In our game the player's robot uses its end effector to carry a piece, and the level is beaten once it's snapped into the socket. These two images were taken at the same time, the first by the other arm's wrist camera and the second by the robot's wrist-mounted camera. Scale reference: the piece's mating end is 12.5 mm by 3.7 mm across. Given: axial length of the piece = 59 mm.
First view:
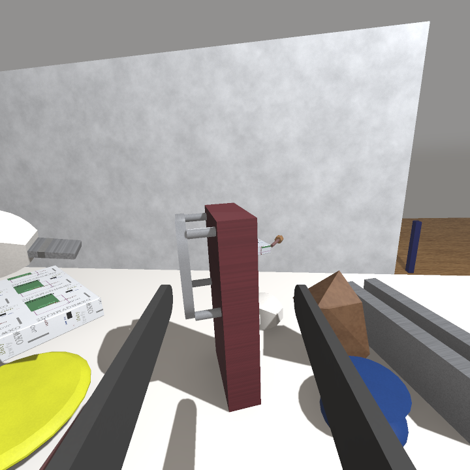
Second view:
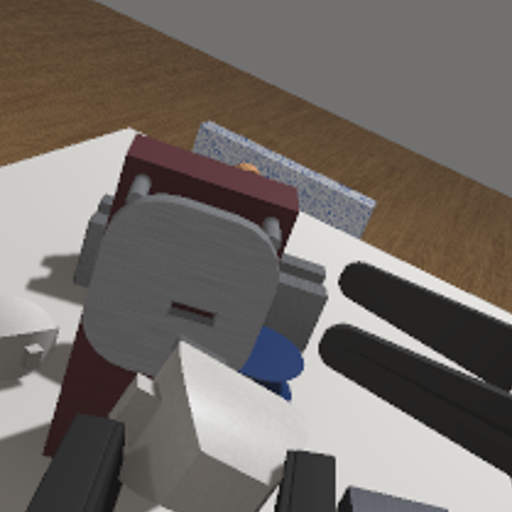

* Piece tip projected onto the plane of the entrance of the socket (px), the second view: [212, 255]
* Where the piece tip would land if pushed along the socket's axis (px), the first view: [177, 239]

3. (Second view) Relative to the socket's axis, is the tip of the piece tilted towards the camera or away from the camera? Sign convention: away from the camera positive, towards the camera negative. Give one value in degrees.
11.3

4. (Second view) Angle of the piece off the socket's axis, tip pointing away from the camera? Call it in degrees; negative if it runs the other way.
11.3
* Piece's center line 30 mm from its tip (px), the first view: [8, 245]

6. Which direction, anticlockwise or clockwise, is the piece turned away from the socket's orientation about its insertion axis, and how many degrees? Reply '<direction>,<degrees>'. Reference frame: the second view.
clockwise,16.4

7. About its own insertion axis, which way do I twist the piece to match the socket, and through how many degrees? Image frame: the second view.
Counterclockwise, through 16.4 degrees.
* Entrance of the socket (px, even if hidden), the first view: [181, 273]
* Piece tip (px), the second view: [198, 352]
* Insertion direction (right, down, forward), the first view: [0.97, -0.10, 0.20]
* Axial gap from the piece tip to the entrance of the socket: 51.0 mm
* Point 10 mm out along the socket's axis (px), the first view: [163, 276]
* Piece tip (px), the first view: [78, 249]
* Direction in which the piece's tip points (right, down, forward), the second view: [-0.20, -0.33, 0.92]

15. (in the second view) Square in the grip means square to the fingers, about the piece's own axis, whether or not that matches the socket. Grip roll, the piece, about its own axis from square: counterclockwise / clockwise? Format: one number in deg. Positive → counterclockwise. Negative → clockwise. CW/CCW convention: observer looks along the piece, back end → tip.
-25.7
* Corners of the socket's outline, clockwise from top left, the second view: [172, 302], [216, 315], [211, 327], [168, 315]
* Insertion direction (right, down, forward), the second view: [-0.06, -0.50, 0.87]

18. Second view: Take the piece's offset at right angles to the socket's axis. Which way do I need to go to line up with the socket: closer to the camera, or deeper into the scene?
Deeper into the scene.
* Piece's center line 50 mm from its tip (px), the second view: [213, 467]
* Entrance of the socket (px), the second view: [192, 315]

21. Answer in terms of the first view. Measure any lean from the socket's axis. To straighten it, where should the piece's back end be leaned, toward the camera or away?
It should be leaned away from the camera.

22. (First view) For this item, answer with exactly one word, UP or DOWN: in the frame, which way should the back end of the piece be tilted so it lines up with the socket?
DOWN
